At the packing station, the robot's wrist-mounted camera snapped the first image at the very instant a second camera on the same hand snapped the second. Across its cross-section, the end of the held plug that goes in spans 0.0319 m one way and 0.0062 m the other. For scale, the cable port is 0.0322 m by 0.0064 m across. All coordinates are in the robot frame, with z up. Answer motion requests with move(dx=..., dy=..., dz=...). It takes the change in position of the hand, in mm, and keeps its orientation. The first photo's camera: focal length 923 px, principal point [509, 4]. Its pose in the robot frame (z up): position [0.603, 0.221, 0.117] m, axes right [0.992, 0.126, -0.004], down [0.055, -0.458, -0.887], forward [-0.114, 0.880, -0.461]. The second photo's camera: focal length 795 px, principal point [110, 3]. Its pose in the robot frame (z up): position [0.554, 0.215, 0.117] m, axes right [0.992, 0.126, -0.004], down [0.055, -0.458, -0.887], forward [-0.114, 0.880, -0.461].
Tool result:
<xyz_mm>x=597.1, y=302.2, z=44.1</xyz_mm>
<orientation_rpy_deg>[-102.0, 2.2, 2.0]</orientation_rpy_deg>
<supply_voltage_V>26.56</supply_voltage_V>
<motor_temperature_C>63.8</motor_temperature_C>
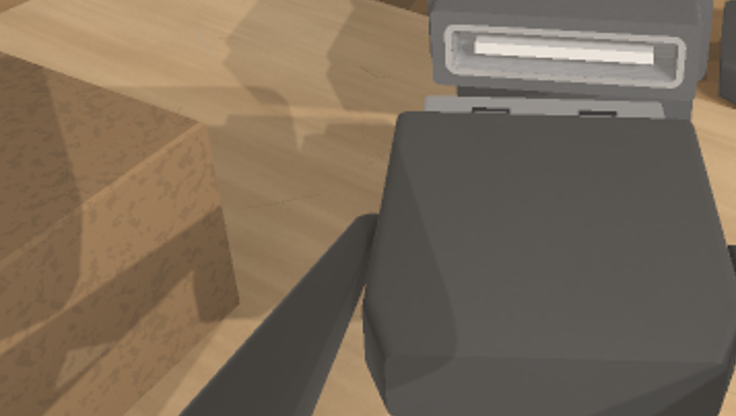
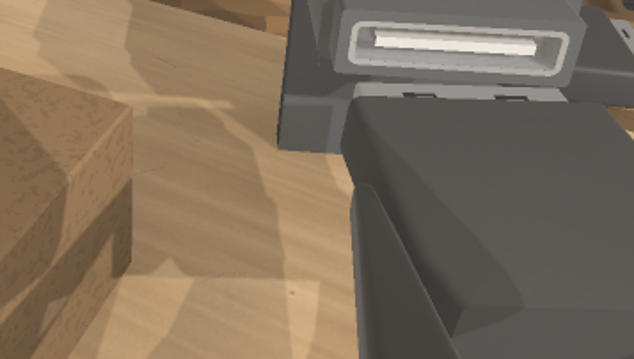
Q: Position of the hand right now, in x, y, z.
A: x=597.1, y=302.2, z=44.1
